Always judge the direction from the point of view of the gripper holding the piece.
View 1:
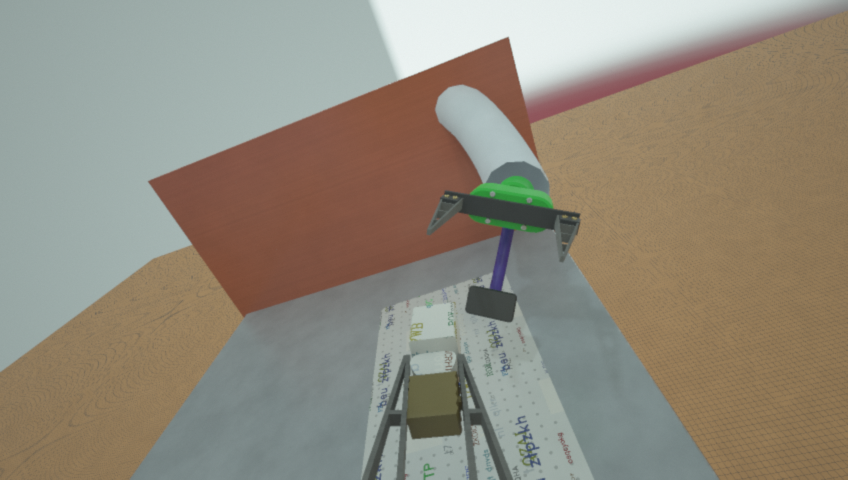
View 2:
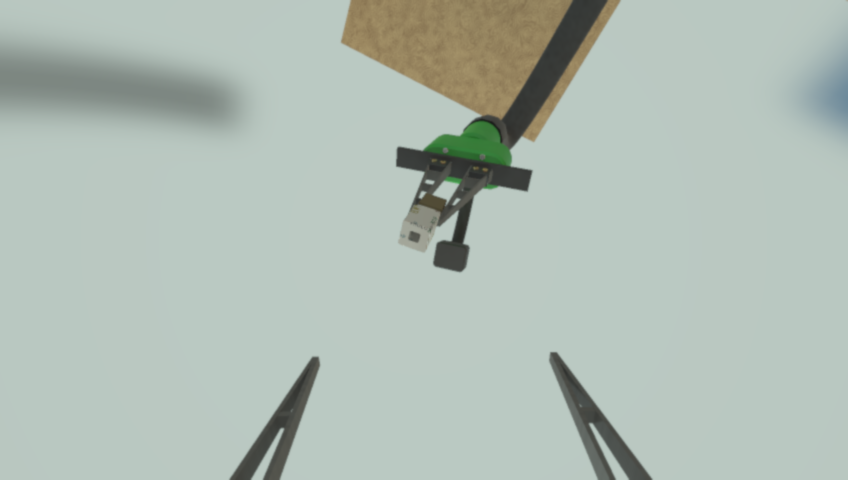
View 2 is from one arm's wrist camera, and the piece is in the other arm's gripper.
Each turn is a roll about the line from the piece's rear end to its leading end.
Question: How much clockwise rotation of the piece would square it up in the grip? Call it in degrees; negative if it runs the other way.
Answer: 8.9
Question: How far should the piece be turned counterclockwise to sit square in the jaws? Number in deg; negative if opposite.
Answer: -8.9
